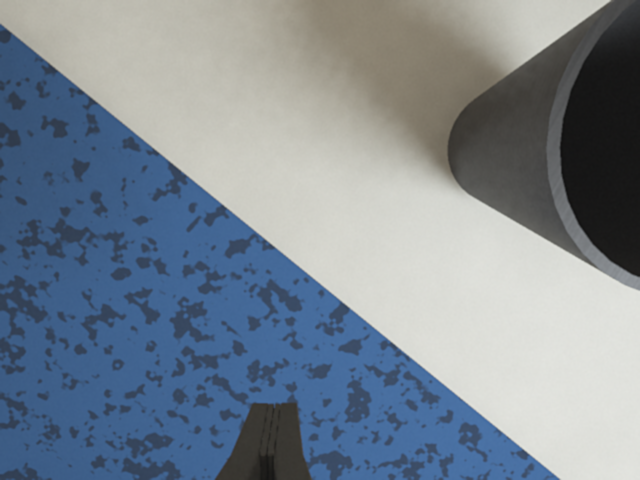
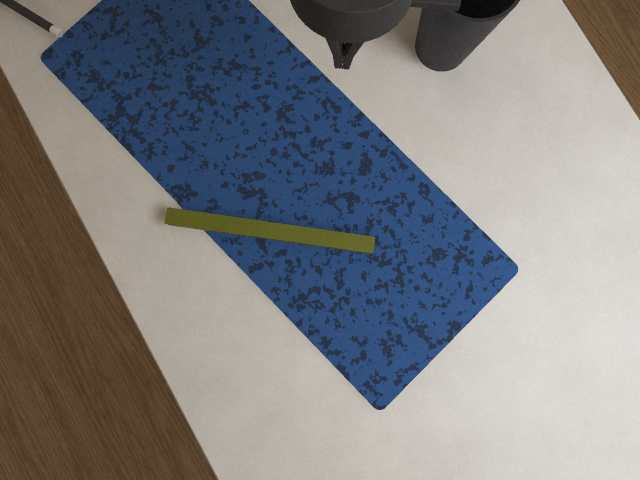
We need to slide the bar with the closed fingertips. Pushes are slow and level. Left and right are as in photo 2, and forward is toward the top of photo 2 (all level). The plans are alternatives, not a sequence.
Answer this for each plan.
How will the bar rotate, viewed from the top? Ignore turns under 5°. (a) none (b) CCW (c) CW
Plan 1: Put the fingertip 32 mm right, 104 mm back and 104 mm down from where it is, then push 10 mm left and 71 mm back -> c
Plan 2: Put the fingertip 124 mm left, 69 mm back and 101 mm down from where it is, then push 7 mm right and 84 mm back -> b
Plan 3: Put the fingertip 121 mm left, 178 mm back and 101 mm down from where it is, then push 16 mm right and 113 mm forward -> c
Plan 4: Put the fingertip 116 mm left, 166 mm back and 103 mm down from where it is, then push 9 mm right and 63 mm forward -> c
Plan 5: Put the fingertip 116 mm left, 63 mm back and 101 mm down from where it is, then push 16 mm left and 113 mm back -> b
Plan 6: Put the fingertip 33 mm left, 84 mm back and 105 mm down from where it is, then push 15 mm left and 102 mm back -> c
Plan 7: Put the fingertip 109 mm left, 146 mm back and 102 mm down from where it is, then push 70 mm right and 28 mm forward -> a
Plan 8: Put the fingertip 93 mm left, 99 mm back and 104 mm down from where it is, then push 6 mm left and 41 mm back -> b
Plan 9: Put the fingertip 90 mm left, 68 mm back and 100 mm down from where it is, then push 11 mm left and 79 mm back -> b
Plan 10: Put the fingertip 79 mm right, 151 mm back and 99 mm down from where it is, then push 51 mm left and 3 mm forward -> a
